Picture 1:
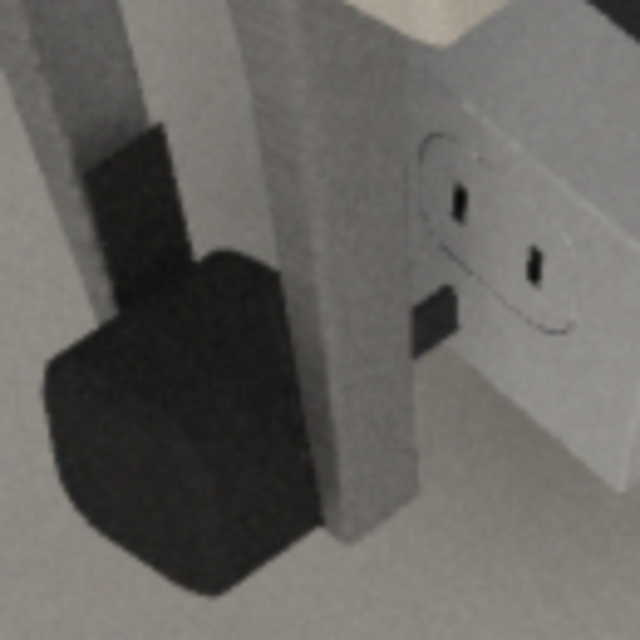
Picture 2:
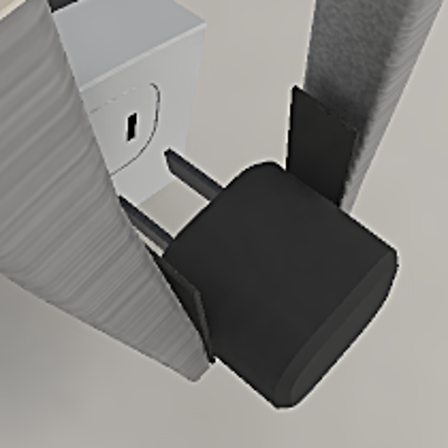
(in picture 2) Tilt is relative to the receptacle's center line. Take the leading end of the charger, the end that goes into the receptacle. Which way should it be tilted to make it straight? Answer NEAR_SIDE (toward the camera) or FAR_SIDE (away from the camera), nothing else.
NEAR_SIDE

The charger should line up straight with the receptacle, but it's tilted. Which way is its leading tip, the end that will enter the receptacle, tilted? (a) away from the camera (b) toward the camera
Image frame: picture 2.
a

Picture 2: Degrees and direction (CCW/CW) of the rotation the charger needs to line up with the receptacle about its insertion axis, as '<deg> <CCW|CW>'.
16 CW

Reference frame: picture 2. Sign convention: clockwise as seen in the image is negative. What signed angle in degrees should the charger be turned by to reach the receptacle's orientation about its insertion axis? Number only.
-16

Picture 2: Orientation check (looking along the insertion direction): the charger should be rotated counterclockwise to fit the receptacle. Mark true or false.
False

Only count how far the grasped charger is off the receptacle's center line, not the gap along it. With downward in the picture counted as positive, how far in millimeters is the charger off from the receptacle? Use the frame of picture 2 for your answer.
+1 mm

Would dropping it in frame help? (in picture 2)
No

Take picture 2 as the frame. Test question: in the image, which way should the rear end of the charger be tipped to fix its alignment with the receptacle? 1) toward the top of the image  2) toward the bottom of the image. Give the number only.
2

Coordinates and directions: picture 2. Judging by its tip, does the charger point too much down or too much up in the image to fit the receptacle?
down
